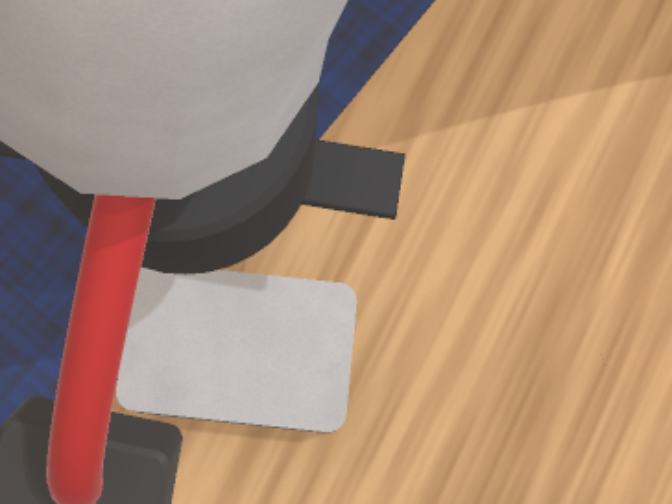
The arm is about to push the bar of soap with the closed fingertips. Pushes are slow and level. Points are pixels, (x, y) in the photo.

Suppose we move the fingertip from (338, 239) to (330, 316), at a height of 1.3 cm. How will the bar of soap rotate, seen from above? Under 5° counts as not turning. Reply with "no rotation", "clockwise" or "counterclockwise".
clockwise
